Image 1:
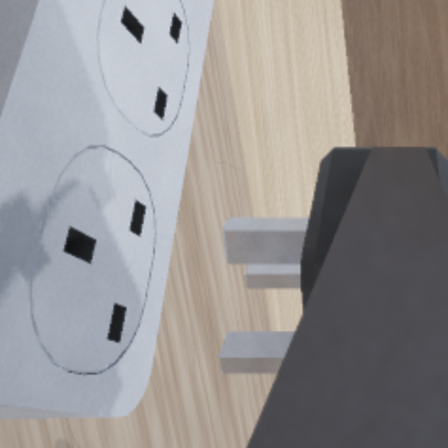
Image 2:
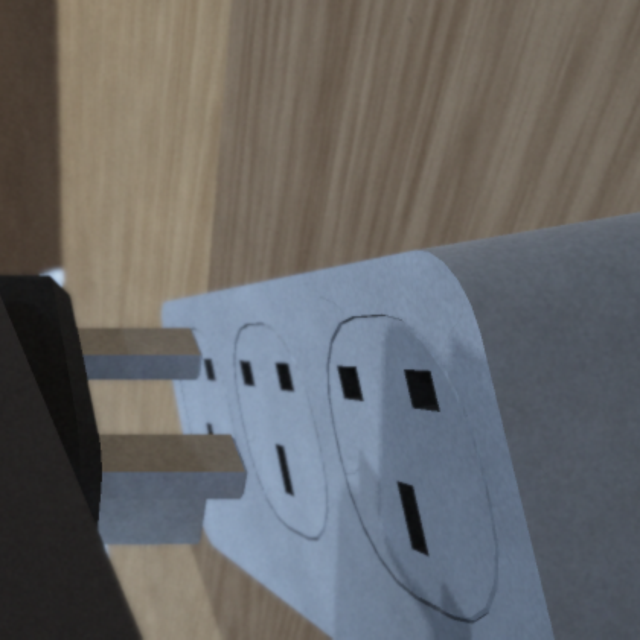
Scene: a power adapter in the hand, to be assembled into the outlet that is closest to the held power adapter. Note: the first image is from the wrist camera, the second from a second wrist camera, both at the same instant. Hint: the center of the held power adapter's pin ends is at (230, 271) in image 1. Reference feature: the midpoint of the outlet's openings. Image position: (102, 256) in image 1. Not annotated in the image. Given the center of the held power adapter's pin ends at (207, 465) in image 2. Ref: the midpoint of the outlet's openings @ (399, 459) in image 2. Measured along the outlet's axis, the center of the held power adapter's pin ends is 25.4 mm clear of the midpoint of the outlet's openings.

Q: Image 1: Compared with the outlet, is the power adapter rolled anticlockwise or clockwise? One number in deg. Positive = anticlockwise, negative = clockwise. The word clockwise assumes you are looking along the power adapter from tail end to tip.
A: -35
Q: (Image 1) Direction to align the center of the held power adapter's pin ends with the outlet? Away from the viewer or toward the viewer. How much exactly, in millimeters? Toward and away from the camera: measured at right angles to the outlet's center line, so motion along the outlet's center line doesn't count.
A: toward, 2.8 mm
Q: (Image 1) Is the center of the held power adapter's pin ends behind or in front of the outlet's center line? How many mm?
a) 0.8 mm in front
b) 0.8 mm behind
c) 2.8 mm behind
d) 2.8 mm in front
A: c
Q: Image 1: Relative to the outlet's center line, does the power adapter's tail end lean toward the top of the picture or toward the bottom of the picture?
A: down
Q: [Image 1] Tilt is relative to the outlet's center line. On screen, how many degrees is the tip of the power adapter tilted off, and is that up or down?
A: 3°, up
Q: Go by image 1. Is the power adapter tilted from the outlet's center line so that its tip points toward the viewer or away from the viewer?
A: toward
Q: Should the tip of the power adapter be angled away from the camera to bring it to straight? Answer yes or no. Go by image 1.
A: yes
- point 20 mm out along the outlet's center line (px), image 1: (198, 251)
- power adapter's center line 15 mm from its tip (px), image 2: (89, 465)
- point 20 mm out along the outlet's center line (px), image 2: (248, 485)
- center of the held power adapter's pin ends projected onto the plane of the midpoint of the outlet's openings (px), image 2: (403, 431)
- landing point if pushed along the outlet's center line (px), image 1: (110, 277)
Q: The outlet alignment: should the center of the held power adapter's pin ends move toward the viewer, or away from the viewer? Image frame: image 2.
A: away
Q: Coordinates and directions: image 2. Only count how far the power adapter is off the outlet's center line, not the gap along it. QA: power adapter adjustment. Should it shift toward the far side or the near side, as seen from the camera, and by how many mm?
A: Far side, 3.9 mm
